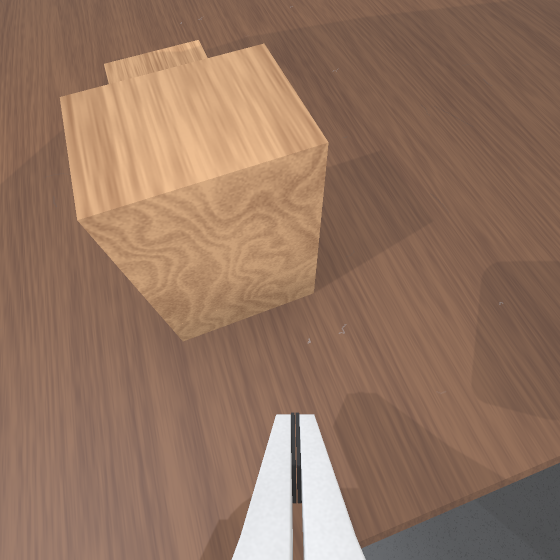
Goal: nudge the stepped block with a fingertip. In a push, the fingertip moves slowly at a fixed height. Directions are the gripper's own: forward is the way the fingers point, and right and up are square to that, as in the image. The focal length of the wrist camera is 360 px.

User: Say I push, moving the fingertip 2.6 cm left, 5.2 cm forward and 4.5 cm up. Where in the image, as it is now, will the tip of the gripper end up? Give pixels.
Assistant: (214, 216)

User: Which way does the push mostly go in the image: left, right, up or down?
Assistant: up

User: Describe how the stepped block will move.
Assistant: It slides along with almost no turn.

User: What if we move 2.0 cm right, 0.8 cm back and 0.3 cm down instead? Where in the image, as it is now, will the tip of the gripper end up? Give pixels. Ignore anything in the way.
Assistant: (382, 465)

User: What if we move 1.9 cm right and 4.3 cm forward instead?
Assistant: (346, 341)

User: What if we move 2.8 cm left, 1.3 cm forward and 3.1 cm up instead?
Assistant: (184, 300)

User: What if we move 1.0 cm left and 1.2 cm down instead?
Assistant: (258, 466)
